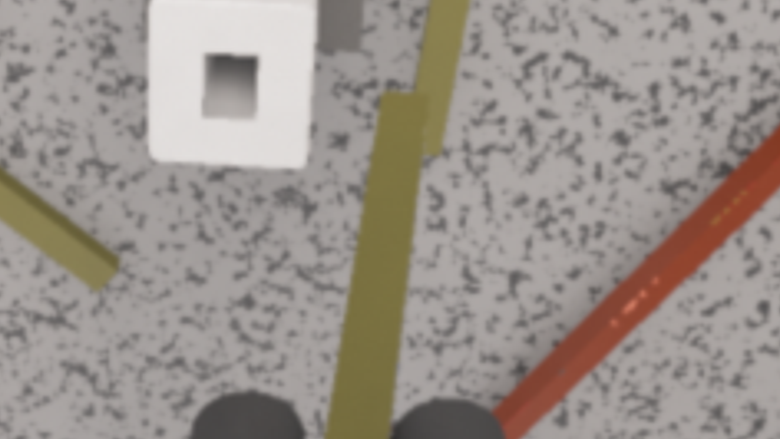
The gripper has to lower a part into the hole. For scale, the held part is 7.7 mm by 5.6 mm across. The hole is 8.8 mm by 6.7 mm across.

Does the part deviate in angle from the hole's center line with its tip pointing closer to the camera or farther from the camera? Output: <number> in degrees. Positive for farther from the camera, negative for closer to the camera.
-7.6

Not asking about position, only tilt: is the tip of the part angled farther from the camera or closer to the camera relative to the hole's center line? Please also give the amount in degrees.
Closer, 7.6°

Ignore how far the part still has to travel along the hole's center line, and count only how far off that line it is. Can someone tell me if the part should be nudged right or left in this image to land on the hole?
It should be nudged left.

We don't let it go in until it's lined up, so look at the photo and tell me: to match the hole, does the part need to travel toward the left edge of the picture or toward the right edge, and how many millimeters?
Toward the left edge, 20.9 mm

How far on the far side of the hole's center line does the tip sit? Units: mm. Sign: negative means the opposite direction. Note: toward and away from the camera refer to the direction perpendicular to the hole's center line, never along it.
1.7

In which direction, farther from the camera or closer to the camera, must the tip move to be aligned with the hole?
Closer

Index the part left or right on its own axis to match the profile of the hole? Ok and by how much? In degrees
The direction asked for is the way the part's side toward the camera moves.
Right, 0.6°

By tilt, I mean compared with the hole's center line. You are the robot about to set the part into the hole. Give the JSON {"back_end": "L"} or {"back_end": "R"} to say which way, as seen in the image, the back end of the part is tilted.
{"back_end": "L"}
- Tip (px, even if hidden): [403, 117]
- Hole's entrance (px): [230, 87]
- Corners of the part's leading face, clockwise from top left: [385, 91], [425, 95], [420, 142], [382, 138]
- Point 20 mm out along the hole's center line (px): [217, 164]
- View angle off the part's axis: 33.3°
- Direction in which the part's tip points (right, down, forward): [0.15, -0.60, 0.79]
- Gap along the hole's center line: 2.5 mm
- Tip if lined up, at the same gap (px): [228, 95]
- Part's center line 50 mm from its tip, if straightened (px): [418, 359]
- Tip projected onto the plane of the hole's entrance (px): [403, 108]
